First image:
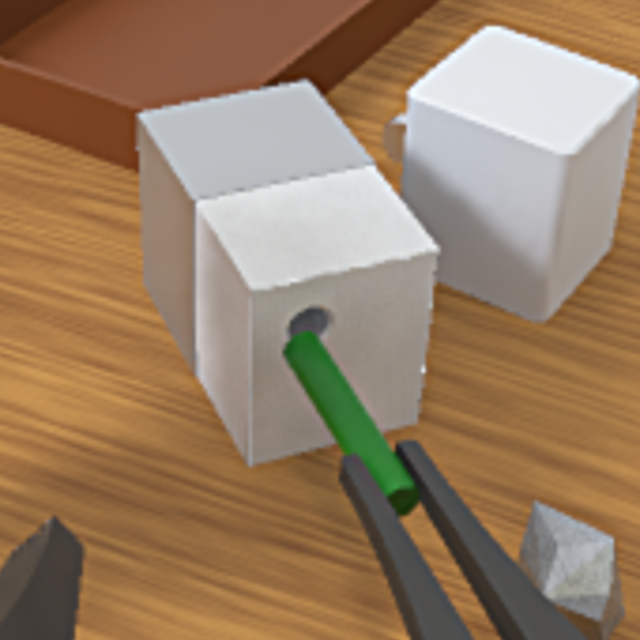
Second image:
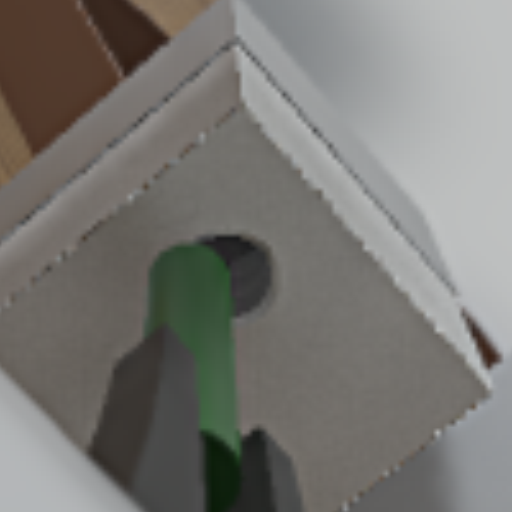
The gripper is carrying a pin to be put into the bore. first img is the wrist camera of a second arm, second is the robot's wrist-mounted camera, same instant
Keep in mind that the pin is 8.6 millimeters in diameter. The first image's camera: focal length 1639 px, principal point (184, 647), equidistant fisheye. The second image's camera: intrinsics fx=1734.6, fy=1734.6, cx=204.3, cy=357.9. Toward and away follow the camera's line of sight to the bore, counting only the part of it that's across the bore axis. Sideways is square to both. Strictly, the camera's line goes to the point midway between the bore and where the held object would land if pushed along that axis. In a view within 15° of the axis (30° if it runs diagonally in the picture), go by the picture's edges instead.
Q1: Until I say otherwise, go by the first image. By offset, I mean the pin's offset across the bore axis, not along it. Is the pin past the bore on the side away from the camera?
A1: Yes
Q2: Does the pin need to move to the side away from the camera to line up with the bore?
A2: No
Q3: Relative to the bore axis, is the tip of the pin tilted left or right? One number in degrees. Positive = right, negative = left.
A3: -0.2
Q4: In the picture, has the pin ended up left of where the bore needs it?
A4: Yes
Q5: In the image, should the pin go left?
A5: No
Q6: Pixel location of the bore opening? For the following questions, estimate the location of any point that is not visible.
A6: (310, 327)
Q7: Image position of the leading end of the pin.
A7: (301, 348)
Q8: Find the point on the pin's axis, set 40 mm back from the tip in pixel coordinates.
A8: (381, 474)
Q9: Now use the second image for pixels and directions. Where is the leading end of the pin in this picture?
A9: (189, 282)
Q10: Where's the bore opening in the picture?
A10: (227, 279)
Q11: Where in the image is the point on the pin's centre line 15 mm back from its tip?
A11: (188, 331)
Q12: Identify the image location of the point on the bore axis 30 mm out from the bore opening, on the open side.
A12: (232, 384)
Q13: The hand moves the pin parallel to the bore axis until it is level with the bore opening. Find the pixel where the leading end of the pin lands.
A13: (189, 274)
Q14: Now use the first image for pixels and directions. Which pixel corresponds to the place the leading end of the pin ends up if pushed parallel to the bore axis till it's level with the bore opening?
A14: (296, 340)
